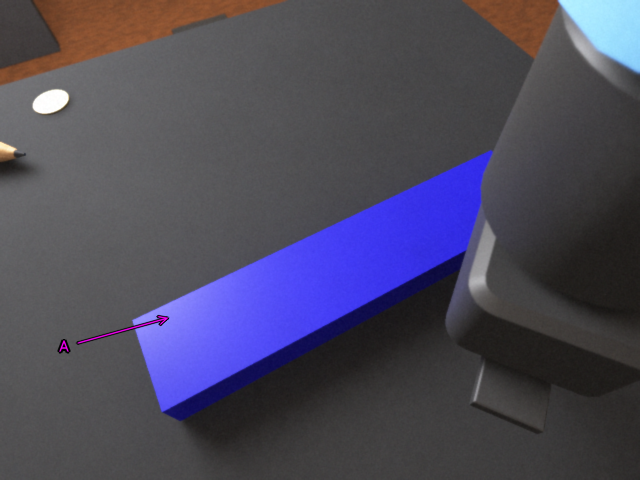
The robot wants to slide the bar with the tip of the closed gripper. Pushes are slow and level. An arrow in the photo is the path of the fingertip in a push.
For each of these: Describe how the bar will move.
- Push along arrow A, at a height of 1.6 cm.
It slides along with almost no turn.
